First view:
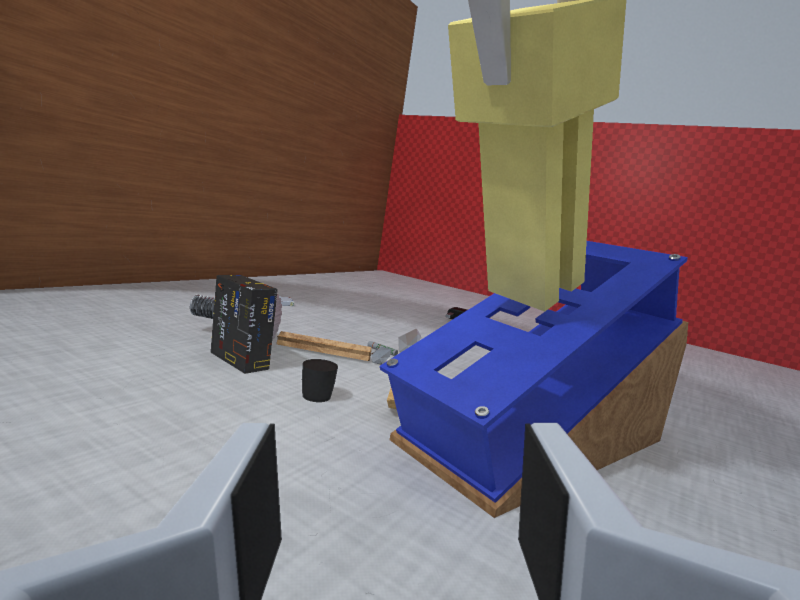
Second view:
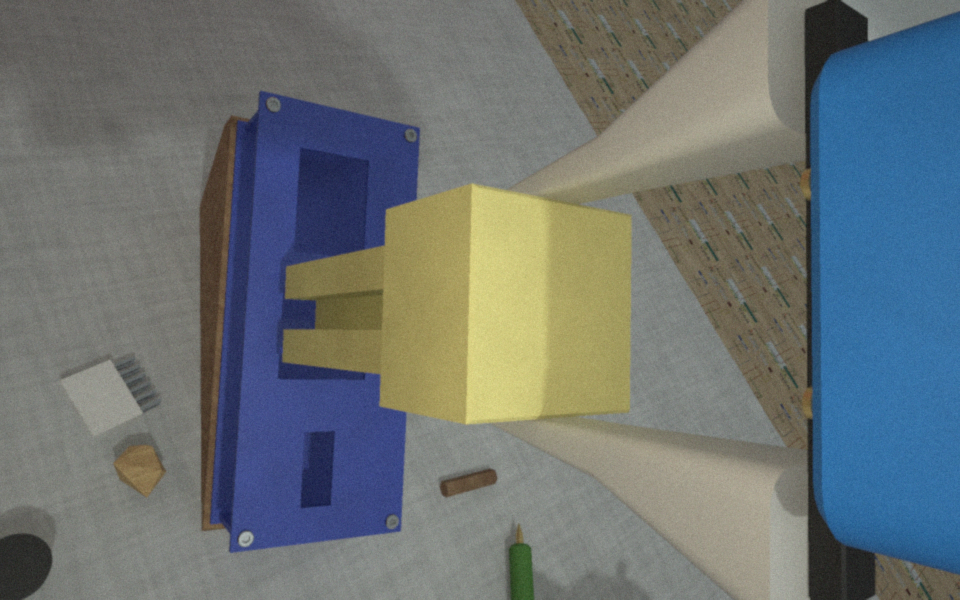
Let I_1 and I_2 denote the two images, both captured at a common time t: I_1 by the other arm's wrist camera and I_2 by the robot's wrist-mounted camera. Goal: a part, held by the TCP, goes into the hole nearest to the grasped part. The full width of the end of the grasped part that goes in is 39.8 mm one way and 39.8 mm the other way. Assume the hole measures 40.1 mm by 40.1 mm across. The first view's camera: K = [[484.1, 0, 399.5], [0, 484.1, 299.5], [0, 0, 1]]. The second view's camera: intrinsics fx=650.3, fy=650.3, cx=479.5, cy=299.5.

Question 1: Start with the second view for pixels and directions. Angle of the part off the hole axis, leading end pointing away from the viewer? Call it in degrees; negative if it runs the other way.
-5
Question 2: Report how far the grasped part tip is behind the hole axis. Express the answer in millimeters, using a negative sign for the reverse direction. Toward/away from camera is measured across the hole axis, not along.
-2
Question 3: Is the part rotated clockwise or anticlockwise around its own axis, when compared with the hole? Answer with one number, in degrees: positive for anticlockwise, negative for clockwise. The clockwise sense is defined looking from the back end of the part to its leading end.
1
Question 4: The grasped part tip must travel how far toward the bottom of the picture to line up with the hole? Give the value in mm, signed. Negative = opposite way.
8
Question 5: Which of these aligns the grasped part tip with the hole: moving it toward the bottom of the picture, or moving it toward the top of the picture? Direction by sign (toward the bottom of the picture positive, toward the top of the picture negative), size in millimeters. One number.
8
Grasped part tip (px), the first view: (535, 286)
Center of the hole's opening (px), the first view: (532, 310)
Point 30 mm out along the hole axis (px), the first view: (528, 265)
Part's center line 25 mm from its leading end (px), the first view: (535, 248)
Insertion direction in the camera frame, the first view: [0.19, 0.87, 0.45]
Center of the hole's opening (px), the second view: (325, 334)
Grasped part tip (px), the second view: (329, 315)
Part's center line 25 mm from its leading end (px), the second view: (354, 315)
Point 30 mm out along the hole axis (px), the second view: (349, 335)
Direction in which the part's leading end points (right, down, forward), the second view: [-0.59, 0.03, 0.80]
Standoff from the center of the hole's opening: 12 mm
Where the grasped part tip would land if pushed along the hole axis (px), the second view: (320, 316)
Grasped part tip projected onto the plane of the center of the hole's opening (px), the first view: (537, 304)
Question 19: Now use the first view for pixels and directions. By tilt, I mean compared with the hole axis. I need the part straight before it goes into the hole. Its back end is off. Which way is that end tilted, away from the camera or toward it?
Toward the camera.
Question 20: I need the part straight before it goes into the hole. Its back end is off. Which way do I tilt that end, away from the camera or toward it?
Away from the camera.
